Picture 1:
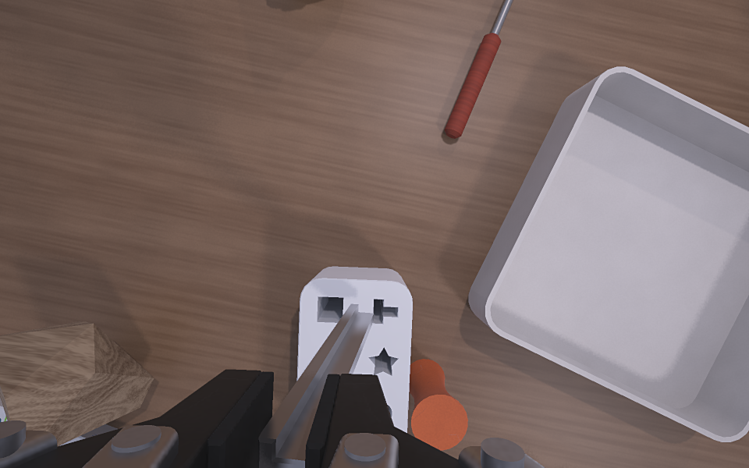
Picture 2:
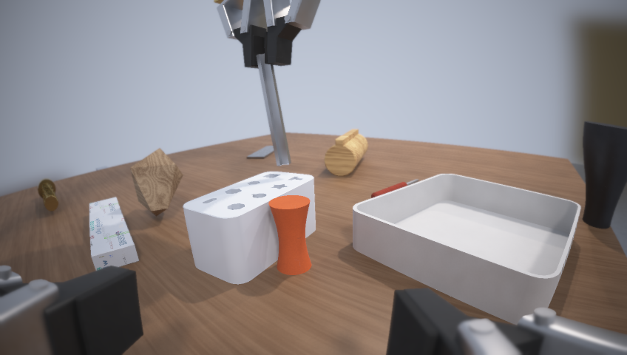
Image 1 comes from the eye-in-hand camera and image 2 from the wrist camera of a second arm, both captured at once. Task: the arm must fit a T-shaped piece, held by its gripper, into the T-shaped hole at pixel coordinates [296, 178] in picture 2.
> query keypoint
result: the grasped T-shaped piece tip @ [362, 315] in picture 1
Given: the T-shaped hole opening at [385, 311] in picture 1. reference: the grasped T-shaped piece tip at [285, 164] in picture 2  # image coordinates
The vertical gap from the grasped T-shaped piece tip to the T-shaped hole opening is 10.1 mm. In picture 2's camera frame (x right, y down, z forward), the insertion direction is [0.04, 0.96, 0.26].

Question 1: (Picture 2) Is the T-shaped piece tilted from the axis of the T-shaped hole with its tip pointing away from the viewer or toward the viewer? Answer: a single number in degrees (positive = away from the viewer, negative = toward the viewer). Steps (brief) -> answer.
If it were straight, the T-shaped piece would be seen about 78° from end-on
It's seen about 80° from end-on
Its back end leans 80 - 78 = 2° away from the viewer, so its tip points toward the viewer
=> -2
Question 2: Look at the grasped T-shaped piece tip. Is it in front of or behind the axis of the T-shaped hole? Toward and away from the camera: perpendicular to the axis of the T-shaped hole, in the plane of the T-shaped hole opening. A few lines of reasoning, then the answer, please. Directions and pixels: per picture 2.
Picture 2: tip at [285, 164], T-shaped hole at [296, 178]
Picture 1: tip at [362, 315], T-shaped hole at [385, 311]
Let g be the gap along the axis, d the offset away from picture 2's camera, and s the offset to the right in picture 2
s ≈ -7.6 mm
In picture 2 it looks 11.3 mm out along the axis: 0.97 g + 0.26 d = 11.3
In picture 1 it looks 0.0 mm out along the axis: 0.24 g - 0.89 d - 0.38 s = 0.0
Solving: g = 10.1 mm, d = 6.0 mm
=> Behind
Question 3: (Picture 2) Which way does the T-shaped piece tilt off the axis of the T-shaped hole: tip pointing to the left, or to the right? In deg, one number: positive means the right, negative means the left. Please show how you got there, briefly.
Tip at [285, 164]
50 mm back along its center line: [272, 98]
If it were straight, that would be at [281, 97]
The difference has a component of 8.8 px to the left
At about 1.36 px/mm, that's 8.8 / 1.36 = 6.5 mm
Its back end leans asin(6.5 / 50) = 7° that way, so its tip points to the right
=> 7
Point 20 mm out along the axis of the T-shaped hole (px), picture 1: [387, 325]
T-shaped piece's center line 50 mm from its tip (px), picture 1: [333, 372]
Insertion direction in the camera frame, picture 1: [-0.01, -0.03, 1.00]
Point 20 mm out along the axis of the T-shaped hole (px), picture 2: [294, 152]
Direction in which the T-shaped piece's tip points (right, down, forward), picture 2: [0.17, 0.96, 0.24]
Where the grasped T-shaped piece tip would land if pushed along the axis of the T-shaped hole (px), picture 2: [286, 177]
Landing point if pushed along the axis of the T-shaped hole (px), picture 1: [362, 309]
